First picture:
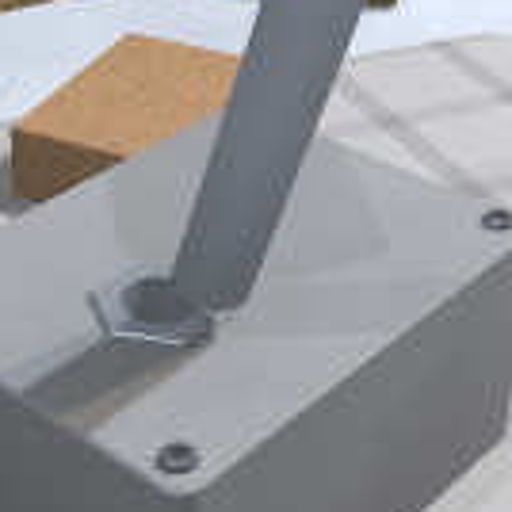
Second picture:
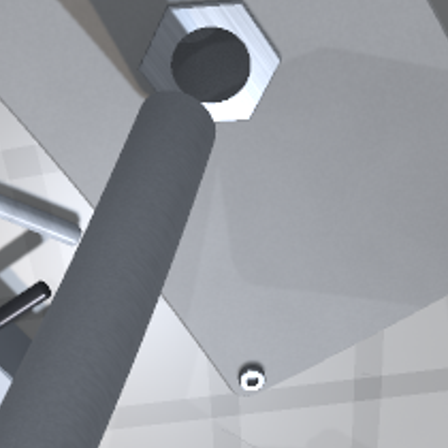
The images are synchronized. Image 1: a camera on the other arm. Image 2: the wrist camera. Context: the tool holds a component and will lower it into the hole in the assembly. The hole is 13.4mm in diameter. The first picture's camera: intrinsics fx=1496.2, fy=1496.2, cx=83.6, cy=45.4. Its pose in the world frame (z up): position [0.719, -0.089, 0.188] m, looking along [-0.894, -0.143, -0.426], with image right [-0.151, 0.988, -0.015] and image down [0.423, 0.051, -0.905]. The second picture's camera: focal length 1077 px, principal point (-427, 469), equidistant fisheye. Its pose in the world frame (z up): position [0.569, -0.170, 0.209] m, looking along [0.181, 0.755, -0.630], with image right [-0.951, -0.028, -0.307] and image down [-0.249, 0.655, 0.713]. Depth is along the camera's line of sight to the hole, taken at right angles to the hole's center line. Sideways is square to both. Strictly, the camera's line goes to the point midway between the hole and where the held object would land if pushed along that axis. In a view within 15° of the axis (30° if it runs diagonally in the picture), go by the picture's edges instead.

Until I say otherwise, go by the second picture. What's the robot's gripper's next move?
Swing the component's tail end 21.4° right, pivoting on its tip. Shift the component 8.7 mm right and 4.2 mm to the near side. Then slide it straight in.
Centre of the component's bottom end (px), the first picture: (212, 278)
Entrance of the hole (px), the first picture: (160, 299)
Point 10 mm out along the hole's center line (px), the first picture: (160, 247)
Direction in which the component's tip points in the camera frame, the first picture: [-0.16, 0.71, 0.69]
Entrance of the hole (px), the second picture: (211, 65)
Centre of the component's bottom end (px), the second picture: (176, 125)
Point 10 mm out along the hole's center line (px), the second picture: (222, 93)
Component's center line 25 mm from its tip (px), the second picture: (138, 222)
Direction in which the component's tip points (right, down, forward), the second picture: [0.57, -0.74, 0.37]
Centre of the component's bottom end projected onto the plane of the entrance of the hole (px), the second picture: (170, 103)
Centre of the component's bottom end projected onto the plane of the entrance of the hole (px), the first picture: (211, 319)

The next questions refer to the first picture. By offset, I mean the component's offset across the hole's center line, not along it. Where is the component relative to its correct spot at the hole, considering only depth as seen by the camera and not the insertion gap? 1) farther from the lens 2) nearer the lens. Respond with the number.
2

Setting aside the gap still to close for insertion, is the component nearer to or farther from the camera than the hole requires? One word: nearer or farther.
nearer
